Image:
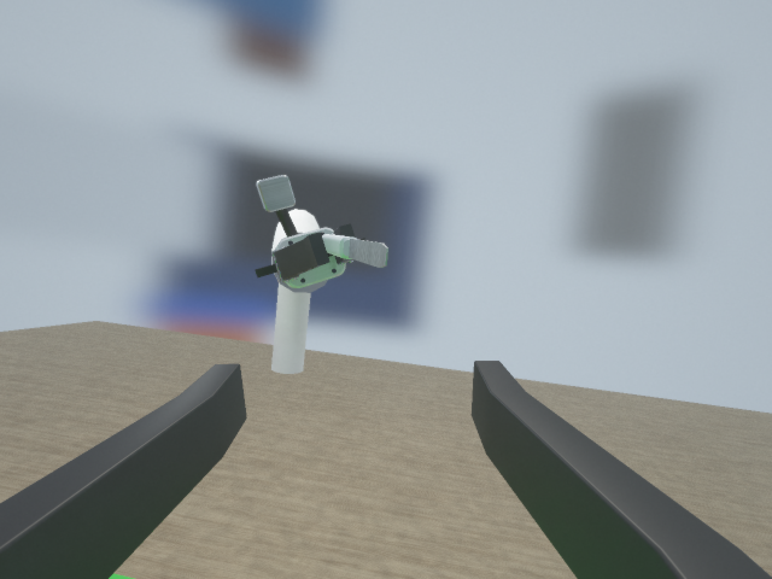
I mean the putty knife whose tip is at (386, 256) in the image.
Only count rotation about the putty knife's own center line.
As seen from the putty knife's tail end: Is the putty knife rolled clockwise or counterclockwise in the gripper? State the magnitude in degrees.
counterclockwise, 19 deg
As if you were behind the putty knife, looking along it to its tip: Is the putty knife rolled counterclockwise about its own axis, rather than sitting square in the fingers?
yes
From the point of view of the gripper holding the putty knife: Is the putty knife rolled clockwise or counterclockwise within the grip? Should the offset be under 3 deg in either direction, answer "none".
counterclockwise
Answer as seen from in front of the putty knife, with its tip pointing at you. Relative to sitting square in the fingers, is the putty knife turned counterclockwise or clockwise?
clockwise
